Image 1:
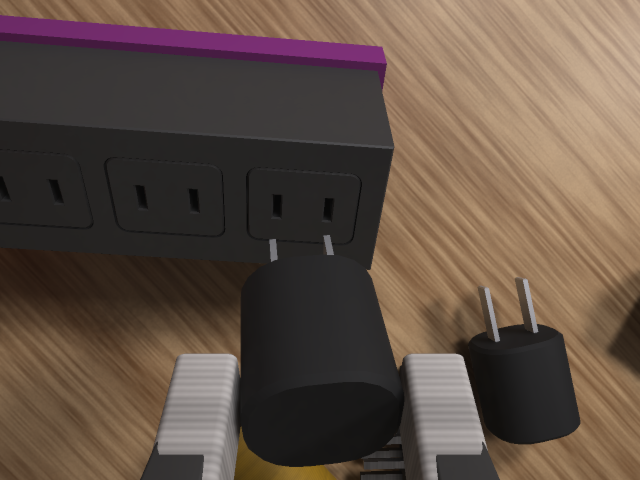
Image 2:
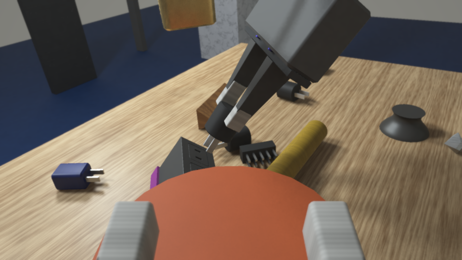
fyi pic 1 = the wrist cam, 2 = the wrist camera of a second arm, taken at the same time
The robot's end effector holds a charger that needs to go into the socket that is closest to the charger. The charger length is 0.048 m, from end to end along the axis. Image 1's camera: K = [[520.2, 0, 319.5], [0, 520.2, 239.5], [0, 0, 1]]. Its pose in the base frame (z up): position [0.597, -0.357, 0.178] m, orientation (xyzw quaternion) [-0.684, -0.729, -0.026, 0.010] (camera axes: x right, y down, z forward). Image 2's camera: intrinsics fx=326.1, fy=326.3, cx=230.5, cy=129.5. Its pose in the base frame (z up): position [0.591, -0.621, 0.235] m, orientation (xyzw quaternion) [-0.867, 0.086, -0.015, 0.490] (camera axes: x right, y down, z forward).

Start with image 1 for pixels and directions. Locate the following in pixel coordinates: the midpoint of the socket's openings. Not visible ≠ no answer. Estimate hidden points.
[302, 208]
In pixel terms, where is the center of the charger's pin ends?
[299, 246]
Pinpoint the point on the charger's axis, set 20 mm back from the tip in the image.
[308, 307]
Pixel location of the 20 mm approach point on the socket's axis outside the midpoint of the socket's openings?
[299, 262]
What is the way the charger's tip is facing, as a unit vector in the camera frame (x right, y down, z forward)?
[-0.12, -0.63, 0.77]
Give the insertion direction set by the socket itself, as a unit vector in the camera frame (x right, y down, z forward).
[0.00, -0.63, 0.77]
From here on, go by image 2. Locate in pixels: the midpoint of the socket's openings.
[198, 154]
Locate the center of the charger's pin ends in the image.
[207, 149]
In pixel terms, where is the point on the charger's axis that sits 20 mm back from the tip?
[217, 132]
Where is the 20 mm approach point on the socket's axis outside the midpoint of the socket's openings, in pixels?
[209, 139]
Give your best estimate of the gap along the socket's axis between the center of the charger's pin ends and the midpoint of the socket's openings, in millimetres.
9.4
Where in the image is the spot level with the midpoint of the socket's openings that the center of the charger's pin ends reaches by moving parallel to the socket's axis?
[202, 156]
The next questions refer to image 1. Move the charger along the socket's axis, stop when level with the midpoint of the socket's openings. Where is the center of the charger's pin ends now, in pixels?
[301, 222]
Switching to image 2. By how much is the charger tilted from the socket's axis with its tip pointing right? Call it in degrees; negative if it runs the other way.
+3.0
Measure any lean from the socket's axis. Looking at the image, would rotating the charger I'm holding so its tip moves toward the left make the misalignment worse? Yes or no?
No
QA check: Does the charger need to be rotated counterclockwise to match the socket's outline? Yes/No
No
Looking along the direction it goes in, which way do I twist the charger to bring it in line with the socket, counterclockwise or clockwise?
Twist it 4.6° clockwise.
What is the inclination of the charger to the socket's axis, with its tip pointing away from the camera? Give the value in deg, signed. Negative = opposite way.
-6.0
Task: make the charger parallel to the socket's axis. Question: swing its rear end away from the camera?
no
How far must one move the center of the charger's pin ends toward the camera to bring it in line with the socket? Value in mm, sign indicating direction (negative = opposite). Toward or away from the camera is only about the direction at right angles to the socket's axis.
+1.7
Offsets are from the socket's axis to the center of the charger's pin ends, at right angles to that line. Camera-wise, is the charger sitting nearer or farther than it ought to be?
farther
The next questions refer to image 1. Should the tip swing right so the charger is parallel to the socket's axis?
yes
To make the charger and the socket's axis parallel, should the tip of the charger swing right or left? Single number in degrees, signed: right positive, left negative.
+6.7
